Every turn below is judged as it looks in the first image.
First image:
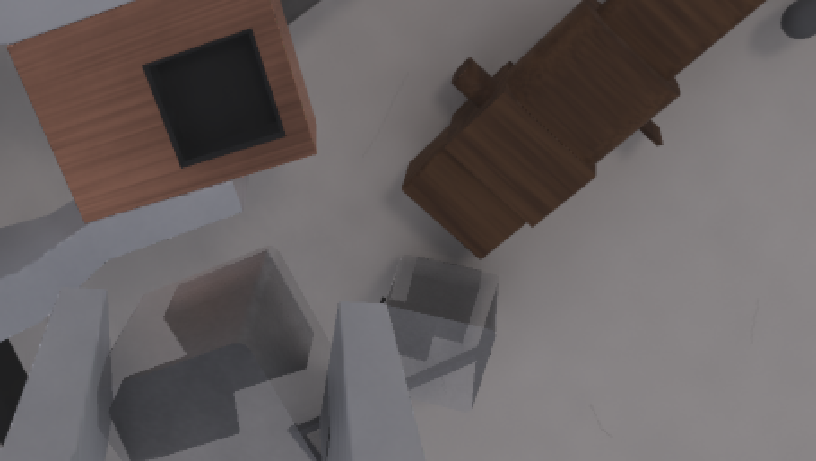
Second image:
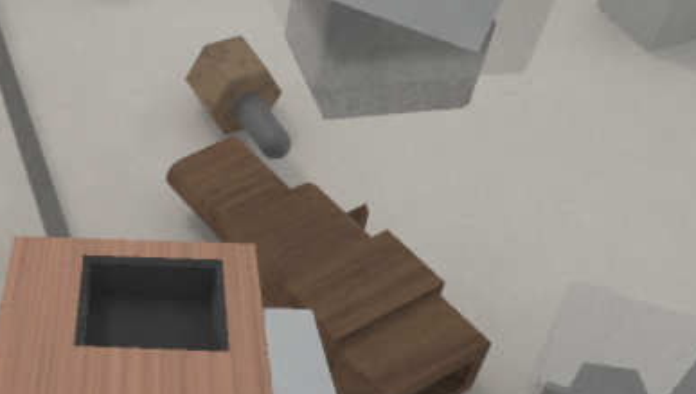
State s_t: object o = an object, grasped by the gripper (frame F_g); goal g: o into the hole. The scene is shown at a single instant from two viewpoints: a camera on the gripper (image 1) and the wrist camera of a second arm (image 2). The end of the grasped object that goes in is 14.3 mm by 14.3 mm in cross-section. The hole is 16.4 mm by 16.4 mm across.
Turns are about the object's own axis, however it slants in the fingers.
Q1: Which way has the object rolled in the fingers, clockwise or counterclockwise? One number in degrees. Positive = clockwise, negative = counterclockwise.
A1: -32
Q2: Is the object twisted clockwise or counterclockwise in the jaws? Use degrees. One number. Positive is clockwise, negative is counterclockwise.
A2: -32
